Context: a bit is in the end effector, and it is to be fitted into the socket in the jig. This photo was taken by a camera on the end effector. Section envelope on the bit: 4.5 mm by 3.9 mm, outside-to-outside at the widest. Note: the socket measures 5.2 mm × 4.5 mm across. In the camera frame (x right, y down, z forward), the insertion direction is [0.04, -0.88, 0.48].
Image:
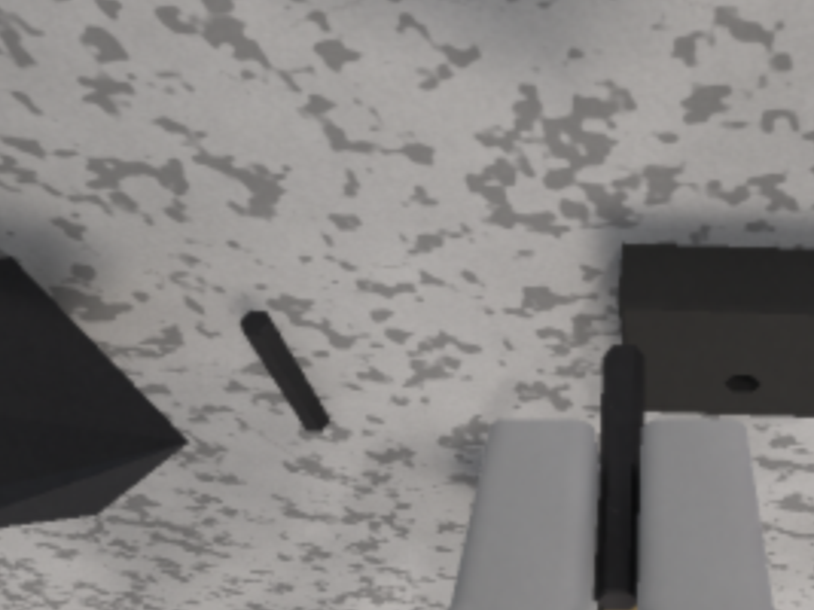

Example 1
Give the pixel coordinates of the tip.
(624, 354)

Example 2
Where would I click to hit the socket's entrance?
(742, 383)

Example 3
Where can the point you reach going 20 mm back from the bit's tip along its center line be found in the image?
(620, 510)

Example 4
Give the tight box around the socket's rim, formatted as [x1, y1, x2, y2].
[724, 375, 760, 392]

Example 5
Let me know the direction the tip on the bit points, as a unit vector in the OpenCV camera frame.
[-0.02, -0.77, 0.63]

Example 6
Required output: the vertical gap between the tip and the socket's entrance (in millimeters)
13.3 mm

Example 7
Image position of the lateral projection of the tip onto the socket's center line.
(740, 474)

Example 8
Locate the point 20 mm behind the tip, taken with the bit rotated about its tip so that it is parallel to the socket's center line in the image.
(609, 527)

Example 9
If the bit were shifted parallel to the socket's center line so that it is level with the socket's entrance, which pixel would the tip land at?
(632, 253)

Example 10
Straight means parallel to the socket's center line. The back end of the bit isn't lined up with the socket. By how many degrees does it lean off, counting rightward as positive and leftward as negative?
+3°

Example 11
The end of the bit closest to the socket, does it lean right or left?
It leans left.

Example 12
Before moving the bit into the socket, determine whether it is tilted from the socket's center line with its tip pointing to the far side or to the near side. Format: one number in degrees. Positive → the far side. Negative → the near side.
11

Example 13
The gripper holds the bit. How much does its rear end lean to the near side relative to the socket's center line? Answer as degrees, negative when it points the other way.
11

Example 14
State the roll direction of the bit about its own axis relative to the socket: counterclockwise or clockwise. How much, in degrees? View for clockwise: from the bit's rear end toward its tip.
Hard to tell from this view: somewhere between 14° clockwise and 20° counterclockwise. A closer look or another angle would help.

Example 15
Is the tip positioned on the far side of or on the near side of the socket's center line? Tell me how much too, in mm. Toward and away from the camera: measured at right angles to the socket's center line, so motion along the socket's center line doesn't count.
near side, 28.6 mm

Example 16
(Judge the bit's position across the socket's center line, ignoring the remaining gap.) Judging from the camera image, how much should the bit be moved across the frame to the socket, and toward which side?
14.3 mm toward the right
